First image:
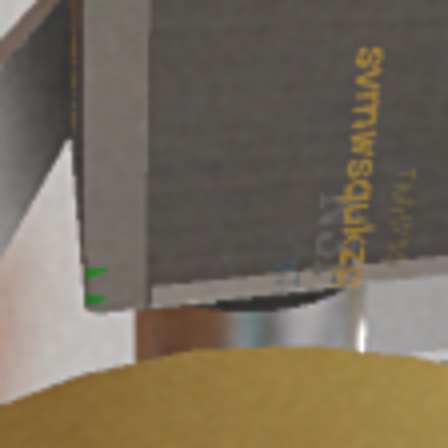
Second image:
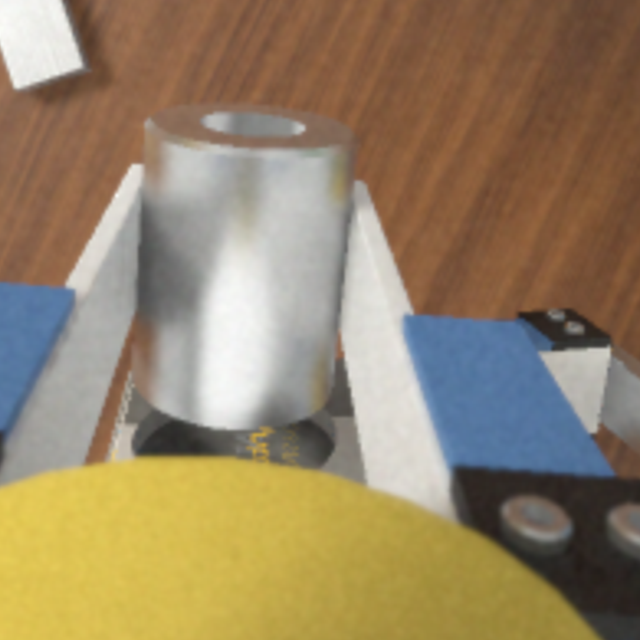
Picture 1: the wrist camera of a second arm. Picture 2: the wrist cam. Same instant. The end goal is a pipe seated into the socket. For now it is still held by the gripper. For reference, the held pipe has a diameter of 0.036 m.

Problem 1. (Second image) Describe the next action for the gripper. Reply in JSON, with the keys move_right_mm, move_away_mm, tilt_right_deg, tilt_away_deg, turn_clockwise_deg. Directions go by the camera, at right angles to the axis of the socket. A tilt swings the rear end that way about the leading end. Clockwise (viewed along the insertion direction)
{"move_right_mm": -0.2, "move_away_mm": -2.9, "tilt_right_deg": -7, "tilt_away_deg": 0, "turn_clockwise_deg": 0}
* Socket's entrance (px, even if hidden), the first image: (273, 190)
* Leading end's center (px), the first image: (251, 249)
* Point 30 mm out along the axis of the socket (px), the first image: (264, 353)
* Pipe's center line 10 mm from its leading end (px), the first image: (250, 308)
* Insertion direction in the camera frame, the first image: [0.07, -0.94, -0.33]
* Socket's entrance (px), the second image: (234, 434)
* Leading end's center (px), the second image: (232, 374)
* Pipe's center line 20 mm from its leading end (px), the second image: (240, 271)
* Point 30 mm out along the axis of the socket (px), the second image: (227, 278)
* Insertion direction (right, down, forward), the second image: [0.04, 0.97, 0.24]
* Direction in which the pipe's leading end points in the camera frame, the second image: [-0.08, 0.97, 0.24]
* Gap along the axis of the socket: 10.2 mm
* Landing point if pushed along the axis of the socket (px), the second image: (235, 425)
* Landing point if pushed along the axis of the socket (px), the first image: (254, 191)
